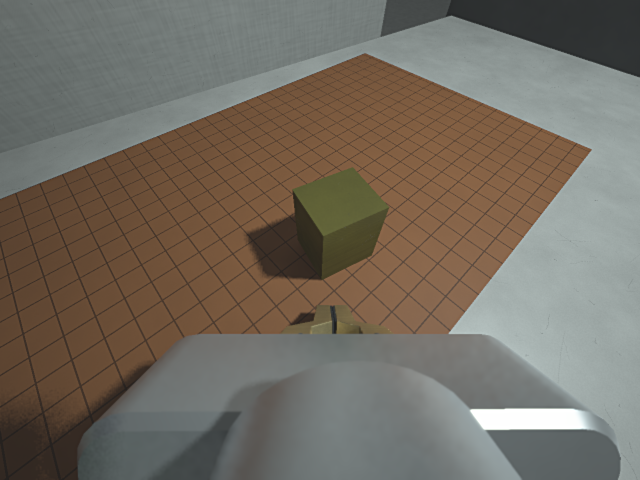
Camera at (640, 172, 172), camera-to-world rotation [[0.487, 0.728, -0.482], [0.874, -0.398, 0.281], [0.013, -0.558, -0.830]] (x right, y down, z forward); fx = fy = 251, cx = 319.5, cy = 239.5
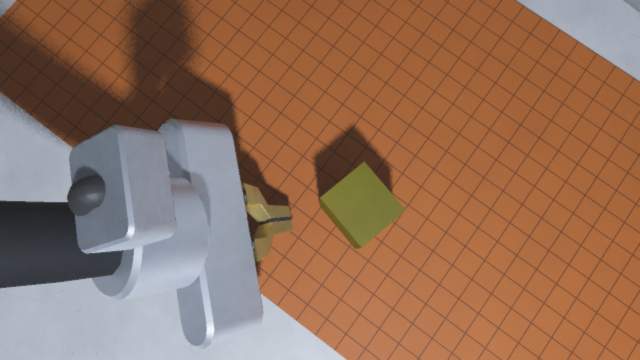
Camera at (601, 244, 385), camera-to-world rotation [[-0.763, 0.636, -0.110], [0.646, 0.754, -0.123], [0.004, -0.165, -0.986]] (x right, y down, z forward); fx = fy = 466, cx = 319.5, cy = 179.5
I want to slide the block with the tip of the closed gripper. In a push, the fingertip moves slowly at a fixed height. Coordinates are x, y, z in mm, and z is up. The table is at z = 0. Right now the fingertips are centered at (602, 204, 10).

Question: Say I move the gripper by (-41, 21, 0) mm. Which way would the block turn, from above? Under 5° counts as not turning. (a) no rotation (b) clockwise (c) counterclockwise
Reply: b
